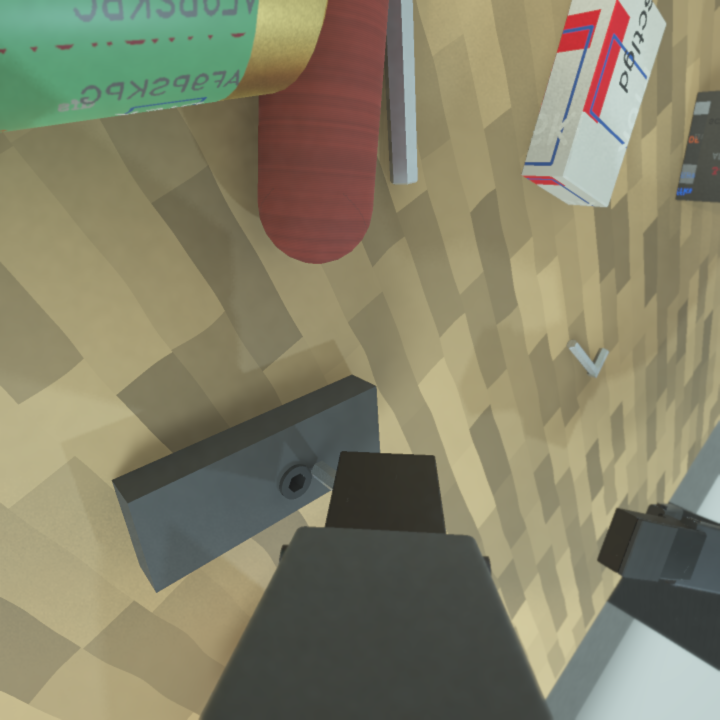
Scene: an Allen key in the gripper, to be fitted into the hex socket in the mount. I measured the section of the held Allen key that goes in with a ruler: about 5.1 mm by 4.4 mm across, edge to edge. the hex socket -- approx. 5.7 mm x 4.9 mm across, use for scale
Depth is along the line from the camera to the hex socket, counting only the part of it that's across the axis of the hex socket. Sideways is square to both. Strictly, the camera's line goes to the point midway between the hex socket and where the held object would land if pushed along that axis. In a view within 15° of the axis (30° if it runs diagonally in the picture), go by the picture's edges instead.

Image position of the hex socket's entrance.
[297, 482]
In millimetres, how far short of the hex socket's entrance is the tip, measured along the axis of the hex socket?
0.3 mm
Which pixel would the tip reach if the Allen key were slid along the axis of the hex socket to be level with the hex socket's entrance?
[316, 467]
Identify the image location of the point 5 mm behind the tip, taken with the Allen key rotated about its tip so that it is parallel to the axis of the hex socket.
[328, 476]
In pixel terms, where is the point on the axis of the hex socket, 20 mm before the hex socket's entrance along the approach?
[344, 520]
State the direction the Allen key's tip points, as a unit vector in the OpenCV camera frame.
[-0.68, -0.34, 0.65]
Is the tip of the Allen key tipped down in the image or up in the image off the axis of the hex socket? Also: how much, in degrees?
0 degrees
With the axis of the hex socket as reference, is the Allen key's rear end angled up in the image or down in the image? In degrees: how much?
0 degrees
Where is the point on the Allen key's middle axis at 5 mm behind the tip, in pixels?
[329, 477]
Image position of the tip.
[317, 468]
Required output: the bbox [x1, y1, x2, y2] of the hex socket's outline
[288, 473, 305, 492]
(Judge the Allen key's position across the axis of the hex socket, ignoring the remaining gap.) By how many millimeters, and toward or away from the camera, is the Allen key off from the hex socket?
2.6 mm away from the camera.
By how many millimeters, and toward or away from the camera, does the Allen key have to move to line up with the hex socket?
2.6 mm toward the camera.
